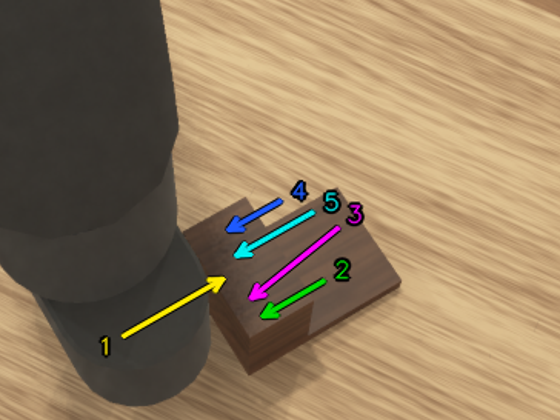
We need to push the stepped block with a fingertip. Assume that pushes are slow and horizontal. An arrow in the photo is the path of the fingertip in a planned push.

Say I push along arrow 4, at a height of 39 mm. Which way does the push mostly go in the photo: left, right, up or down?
left

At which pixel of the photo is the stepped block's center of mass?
(263, 283)

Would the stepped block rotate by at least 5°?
Yes.
